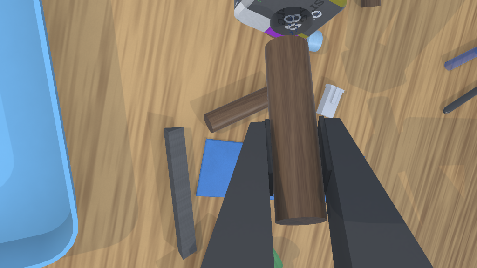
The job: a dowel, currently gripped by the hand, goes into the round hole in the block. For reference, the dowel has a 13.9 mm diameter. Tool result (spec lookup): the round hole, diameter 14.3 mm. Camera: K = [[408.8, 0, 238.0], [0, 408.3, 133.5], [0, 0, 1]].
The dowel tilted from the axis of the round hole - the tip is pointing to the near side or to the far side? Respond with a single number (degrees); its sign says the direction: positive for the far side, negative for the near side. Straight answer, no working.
-4
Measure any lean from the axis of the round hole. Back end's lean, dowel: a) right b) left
a
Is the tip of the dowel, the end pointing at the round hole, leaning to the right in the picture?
No
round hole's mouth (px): (291, 21)
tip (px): (286, 47)
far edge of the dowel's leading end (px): (287, 59)
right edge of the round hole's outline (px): (313, 20)
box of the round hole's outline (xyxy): [269, 6, 313, 35]
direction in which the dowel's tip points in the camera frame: [-0.03, -0.93, 0.36]
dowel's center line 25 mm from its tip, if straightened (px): (289, 118)
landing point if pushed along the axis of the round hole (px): (285, 22)
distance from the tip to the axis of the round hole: 2.1 mm
